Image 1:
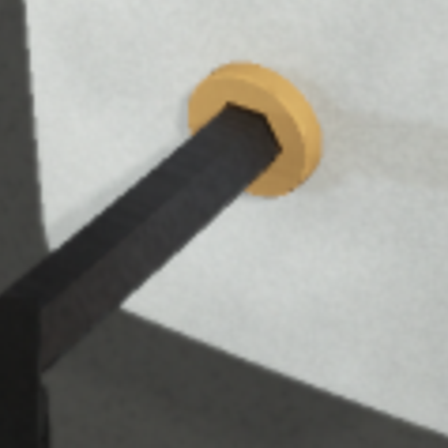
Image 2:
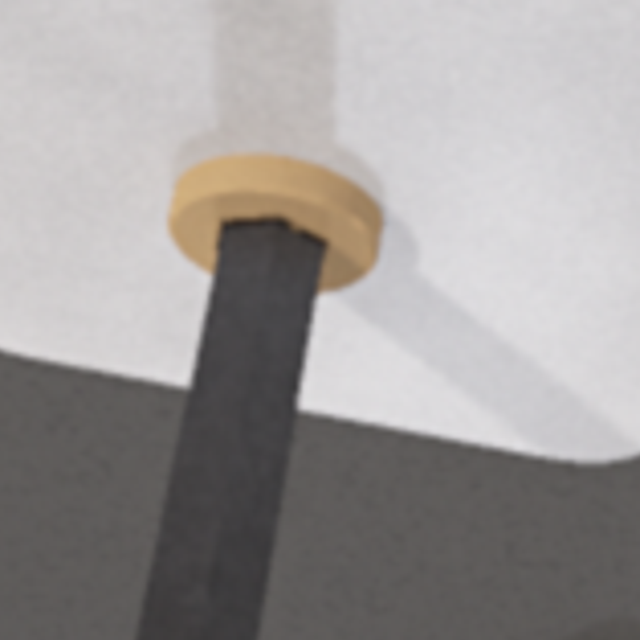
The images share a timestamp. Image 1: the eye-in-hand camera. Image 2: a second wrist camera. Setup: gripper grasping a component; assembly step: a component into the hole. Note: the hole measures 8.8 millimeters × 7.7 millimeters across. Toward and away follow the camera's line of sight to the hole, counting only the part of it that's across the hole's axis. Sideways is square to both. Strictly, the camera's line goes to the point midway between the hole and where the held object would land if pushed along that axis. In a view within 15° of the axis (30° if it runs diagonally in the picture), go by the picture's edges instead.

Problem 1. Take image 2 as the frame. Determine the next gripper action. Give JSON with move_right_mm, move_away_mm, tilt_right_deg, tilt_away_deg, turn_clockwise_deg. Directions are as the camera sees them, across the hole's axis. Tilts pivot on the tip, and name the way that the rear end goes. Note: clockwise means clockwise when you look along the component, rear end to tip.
{"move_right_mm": 0.0, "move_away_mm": 0.2, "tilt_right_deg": 0, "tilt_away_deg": 0, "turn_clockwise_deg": 0}
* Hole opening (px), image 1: (245, 137)
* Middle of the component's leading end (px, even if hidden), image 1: (246, 138)
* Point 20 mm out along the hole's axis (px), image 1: (132, 237)
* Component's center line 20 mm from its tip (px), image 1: (133, 239)
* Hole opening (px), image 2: (271, 245)
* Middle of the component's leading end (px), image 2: (271, 246)
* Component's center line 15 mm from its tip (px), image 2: (232, 452)
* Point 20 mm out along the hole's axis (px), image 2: (217, 527)
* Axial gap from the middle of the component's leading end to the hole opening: 0.2 mm
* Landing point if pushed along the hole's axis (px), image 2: (272, 244)
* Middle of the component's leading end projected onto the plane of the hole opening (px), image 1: (247, 138)
